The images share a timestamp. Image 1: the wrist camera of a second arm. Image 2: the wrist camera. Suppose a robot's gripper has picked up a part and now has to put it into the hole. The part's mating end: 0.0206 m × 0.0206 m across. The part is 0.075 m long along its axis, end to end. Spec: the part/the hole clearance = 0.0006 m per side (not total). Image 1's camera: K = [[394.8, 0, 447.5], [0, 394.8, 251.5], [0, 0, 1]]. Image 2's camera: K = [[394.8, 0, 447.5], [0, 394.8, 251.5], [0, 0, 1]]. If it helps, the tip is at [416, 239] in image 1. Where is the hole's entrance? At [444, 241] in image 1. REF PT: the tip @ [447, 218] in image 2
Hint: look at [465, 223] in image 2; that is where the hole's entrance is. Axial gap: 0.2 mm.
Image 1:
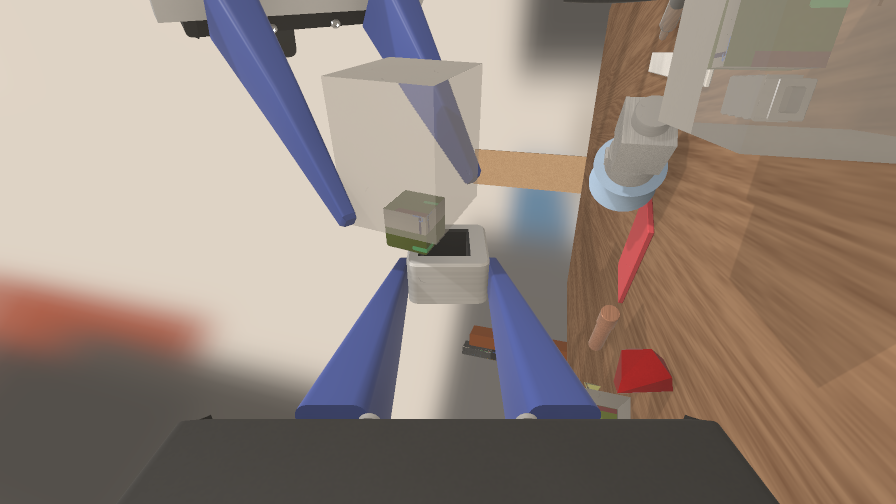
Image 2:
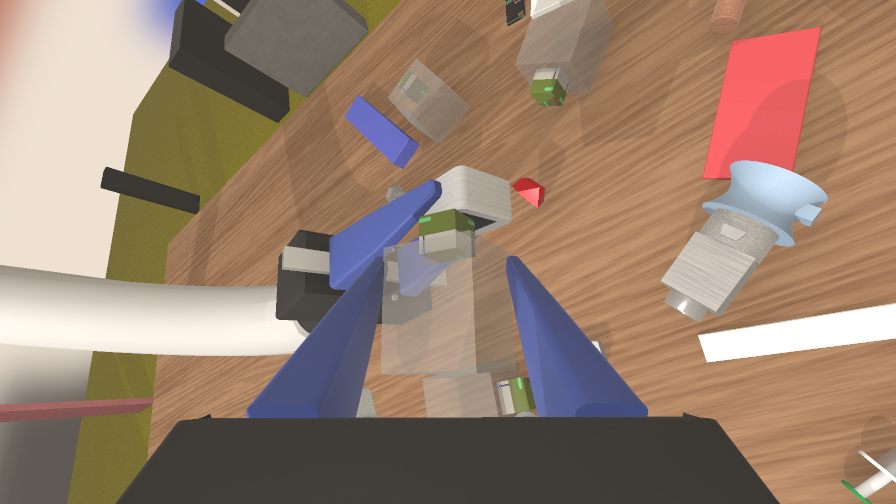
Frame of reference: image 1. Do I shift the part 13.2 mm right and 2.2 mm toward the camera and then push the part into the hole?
No. Turn the part 23.0° counterclockwise, as seen from its tail end. Then make that move, and guide it straight in.
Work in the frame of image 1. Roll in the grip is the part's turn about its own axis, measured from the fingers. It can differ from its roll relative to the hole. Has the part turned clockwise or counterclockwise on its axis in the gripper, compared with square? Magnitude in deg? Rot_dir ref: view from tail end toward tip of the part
Counterclockwise, 30.3°
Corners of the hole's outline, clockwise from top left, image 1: [422, 230], [466, 230], [468, 254], [420, 254]
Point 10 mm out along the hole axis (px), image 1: [444, 223]
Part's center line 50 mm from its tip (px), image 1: [411, 136]
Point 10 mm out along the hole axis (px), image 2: [466, 241]
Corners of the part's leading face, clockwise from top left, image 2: [420, 216], [454, 208], [472, 220], [440, 227]
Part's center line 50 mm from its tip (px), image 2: [449, 317]
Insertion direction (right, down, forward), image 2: [-0.02, -0.96, 0.27]
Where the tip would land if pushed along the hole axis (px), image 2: [447, 218]
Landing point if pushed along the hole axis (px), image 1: [416, 240]
